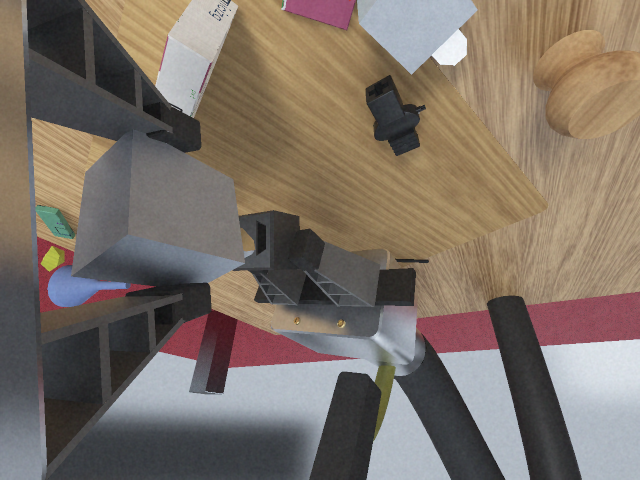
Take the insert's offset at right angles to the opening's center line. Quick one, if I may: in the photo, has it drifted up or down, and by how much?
Down, 4 mm
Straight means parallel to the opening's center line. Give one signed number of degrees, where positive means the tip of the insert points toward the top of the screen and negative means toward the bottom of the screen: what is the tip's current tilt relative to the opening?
-10
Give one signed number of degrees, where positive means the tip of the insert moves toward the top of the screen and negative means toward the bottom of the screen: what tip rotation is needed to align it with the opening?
10
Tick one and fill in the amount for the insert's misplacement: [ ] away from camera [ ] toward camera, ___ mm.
Toward camera, 10 mm
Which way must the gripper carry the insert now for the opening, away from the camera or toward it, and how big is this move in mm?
Away from the camera, 10 mm.
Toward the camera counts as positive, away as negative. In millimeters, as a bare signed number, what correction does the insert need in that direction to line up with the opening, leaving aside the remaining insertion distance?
-10
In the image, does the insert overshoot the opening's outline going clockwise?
No.
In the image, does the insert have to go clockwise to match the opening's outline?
Yes.
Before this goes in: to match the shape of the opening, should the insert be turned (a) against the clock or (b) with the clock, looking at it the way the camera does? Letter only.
b
